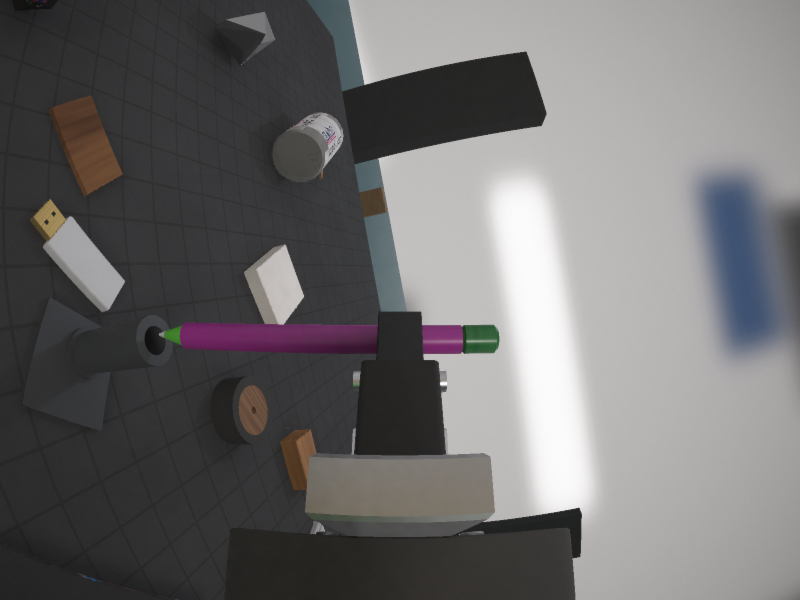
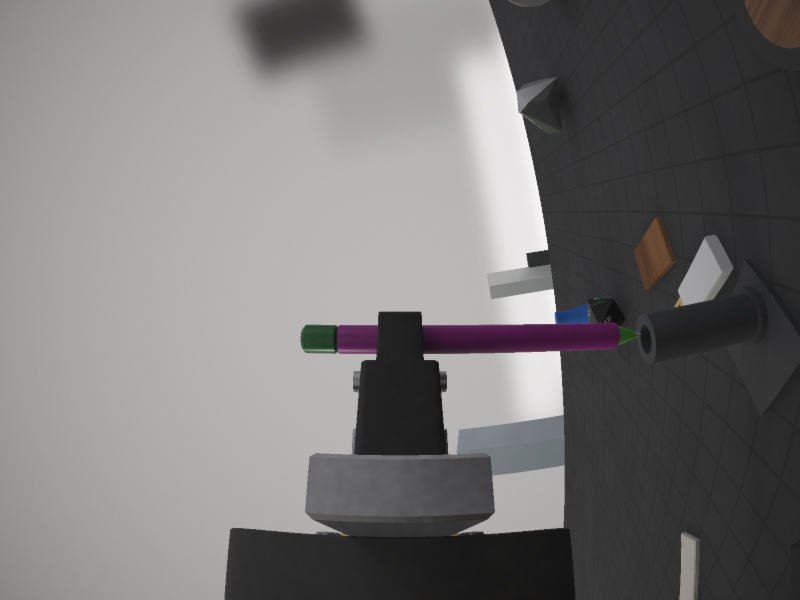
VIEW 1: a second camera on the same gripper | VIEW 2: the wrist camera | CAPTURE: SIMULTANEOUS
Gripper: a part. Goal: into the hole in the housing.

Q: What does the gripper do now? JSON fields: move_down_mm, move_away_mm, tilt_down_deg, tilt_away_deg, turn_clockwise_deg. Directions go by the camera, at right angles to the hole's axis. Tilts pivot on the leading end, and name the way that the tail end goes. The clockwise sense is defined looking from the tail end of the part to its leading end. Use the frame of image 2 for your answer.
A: {"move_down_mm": 1.9, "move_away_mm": -1.0, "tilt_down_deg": 7, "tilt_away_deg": 14, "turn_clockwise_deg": 0}
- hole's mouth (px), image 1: x=155, y=340
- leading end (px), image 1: x=159, y=334
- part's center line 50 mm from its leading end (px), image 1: x=296, y=338
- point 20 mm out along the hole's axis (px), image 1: x=195, y=333
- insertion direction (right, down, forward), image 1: [-0.96, 0.17, 0.21]
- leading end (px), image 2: x=640, y=334
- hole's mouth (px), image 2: x=645, y=339
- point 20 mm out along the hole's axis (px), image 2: x=592, y=349
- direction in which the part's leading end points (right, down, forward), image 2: [1.00, 0.00, 0.00]
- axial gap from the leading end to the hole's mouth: 1 mm
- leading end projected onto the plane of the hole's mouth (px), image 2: x=643, y=333
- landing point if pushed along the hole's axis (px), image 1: x=157, y=335
